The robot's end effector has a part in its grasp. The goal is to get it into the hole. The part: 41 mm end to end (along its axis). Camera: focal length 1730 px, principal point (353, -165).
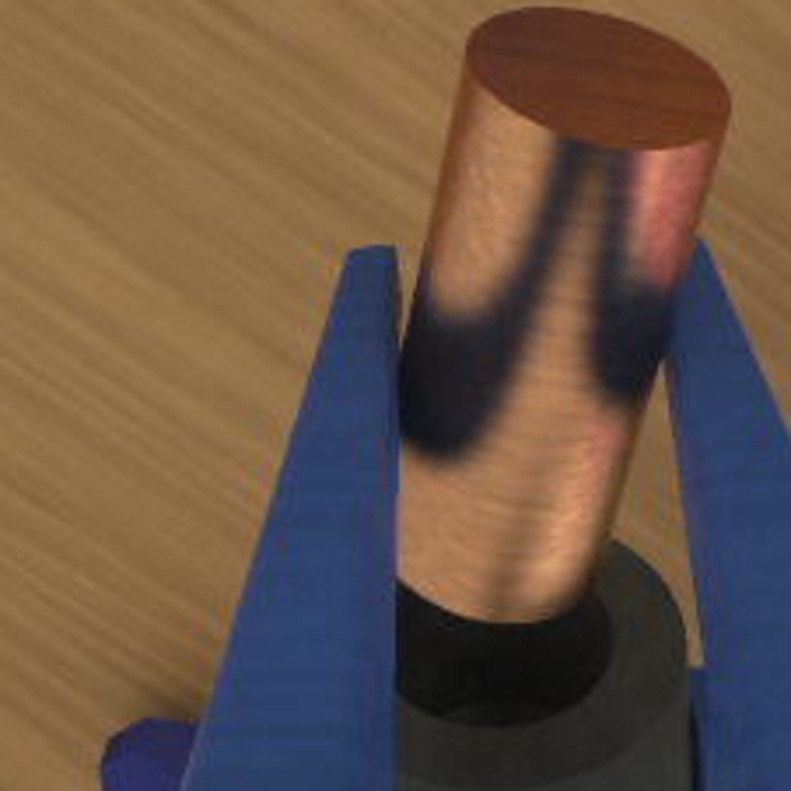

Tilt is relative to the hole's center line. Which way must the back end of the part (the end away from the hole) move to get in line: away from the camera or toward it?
Away from the camera
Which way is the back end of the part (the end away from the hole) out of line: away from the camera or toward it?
Toward it
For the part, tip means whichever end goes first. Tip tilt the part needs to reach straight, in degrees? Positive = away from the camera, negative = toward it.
-6°
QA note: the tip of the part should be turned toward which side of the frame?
Right
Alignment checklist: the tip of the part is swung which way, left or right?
left
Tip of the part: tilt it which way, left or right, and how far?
14° to the right
